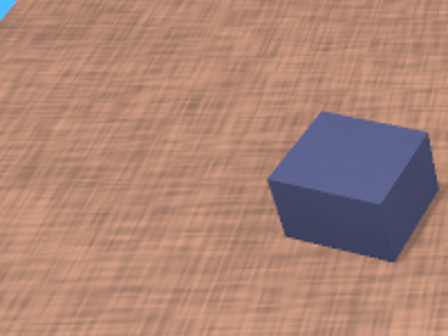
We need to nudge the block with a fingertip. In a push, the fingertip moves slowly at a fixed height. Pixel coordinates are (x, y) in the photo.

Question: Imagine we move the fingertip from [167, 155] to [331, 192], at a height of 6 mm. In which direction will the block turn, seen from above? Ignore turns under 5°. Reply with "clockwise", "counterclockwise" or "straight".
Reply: straight
